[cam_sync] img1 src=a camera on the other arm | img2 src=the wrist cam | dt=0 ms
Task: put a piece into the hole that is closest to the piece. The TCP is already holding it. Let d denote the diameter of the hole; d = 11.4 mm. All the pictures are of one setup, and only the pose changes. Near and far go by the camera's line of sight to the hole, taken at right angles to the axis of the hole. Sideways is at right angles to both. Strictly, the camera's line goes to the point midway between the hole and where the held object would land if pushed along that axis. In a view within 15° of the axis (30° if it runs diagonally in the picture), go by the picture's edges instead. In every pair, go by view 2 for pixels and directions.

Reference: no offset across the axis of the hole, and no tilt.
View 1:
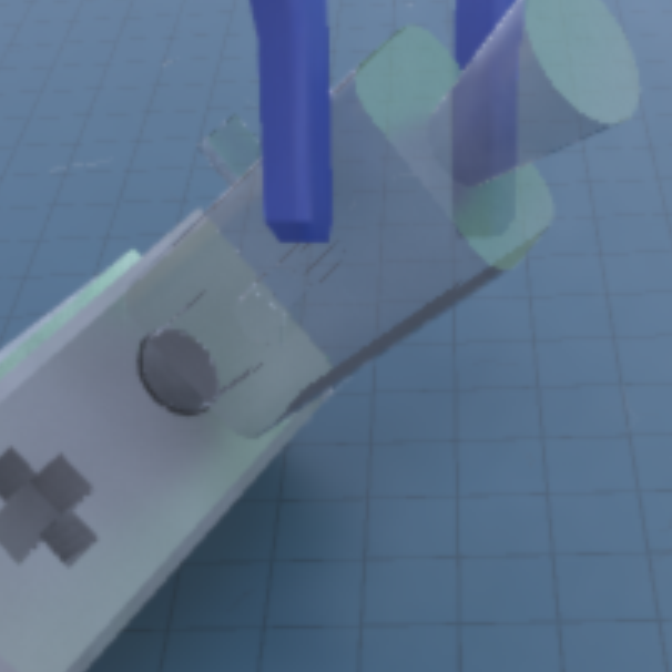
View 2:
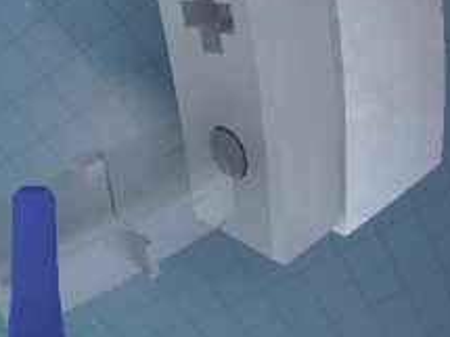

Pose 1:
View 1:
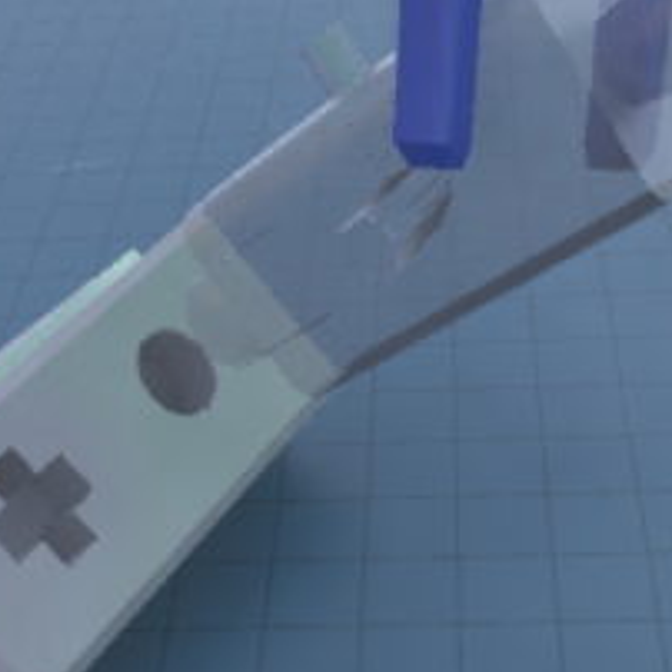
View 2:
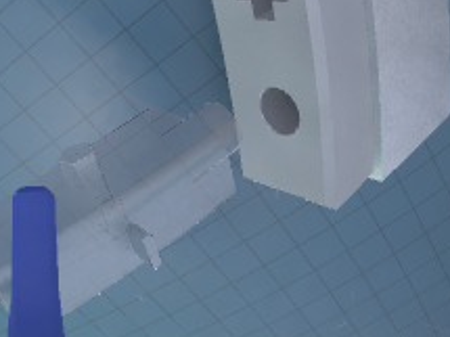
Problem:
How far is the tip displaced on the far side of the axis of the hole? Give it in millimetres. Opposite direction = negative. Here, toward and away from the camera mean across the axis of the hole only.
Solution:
-5
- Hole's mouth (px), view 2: (278, 111)
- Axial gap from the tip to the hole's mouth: 19 mm

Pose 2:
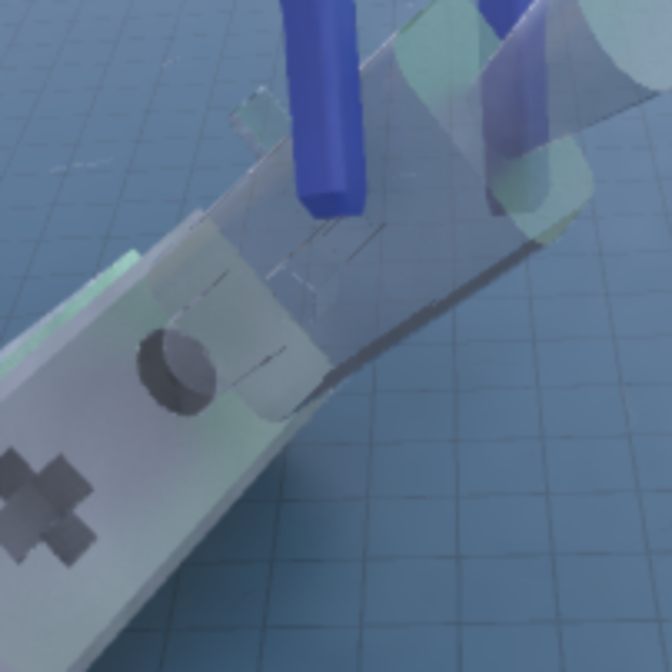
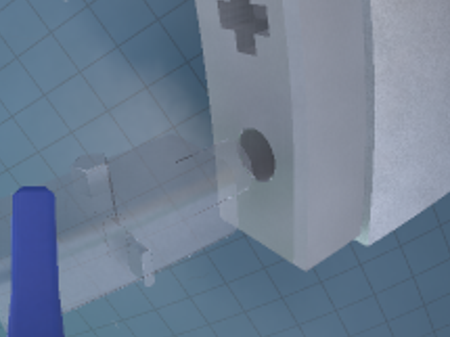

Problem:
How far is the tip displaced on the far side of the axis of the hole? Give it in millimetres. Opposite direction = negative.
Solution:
0
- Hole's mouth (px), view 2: (255, 155)
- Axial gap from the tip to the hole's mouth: 5 mm
